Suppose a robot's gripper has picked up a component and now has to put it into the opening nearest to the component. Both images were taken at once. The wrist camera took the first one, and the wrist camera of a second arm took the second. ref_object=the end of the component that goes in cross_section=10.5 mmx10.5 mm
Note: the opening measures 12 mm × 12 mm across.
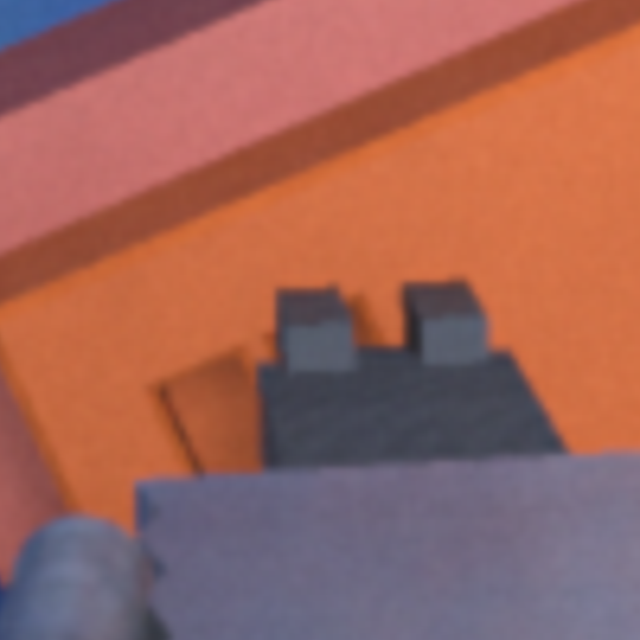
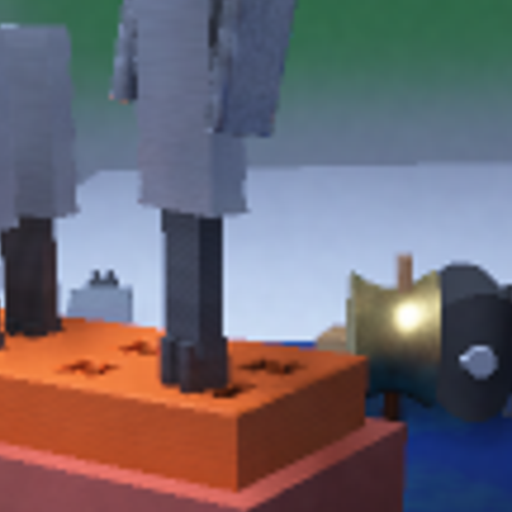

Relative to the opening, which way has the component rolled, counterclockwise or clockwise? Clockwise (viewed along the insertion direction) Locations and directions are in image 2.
clockwise
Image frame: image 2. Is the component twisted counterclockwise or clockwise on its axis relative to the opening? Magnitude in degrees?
clockwise, 21°
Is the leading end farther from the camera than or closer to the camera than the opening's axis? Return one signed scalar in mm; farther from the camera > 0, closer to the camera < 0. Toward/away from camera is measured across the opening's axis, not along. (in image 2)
+1.3
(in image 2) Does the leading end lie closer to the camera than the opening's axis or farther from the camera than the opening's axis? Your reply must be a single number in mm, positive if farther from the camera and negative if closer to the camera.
+1.3
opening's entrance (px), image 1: (301, 445)
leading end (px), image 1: (373, 376)
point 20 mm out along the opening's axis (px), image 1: (328, 541)
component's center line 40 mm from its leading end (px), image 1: (451, 574)
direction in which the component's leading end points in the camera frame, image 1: [-0.11, -0.26, 0.96]
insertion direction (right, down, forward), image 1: [-0.11, -0.26, 0.96]
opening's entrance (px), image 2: (219, 387)
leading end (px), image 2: (194, 386)
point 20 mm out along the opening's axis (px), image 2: (219, 292)
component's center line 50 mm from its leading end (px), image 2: (190, 138)
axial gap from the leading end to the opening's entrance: 0.1 mm
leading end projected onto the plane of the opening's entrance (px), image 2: (194, 386)
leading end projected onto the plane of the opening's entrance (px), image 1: (373, 375)
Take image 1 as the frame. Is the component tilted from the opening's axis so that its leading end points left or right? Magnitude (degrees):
0°
